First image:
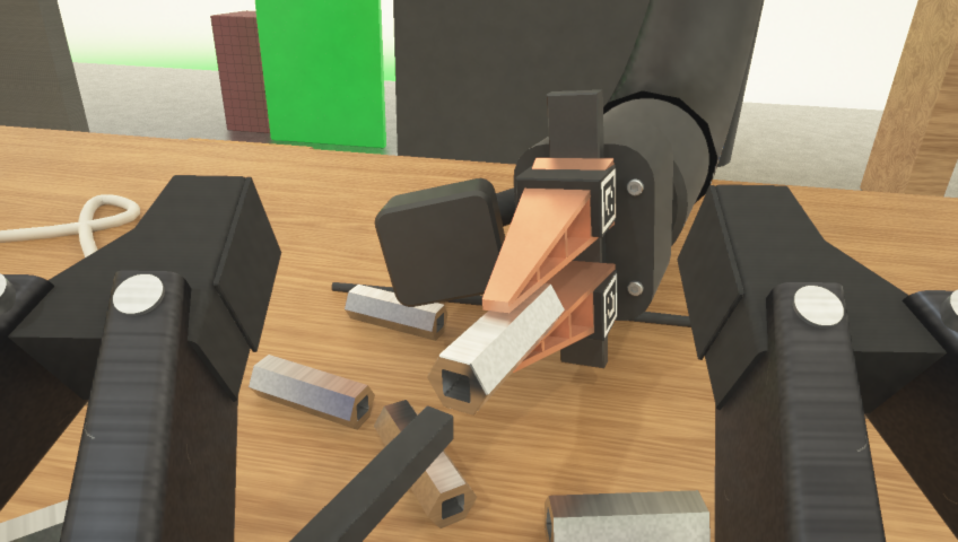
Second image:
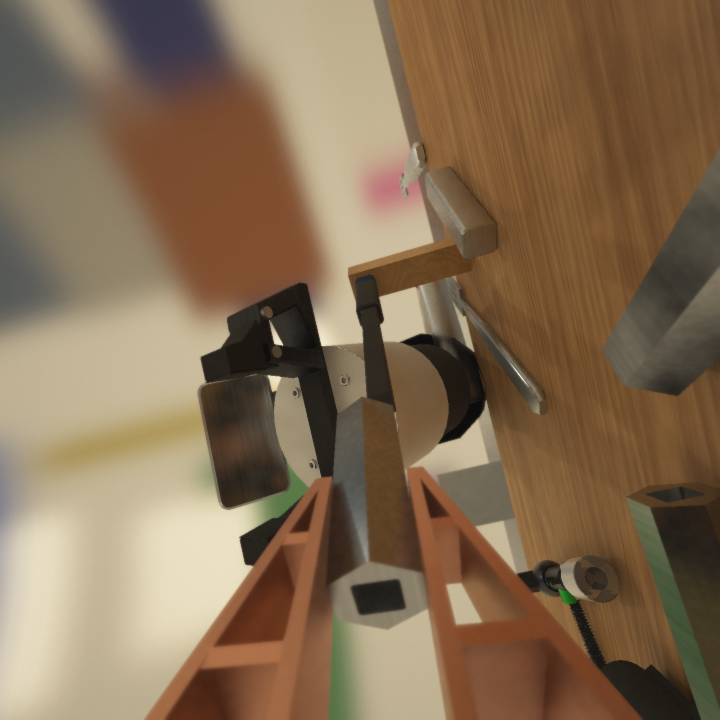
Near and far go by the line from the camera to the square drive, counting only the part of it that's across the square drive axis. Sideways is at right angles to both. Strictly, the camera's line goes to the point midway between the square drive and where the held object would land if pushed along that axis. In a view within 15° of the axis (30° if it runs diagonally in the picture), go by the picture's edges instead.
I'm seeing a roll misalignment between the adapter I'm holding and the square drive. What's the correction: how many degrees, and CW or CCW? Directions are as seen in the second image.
5° CCW
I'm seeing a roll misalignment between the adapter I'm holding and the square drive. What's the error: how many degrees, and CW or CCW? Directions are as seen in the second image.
5° CW
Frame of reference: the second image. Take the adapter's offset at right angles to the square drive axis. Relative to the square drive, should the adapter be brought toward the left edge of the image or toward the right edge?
It should be brought toward the right edge.
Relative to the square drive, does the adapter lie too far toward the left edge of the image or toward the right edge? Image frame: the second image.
It lies too far toward the left edge.
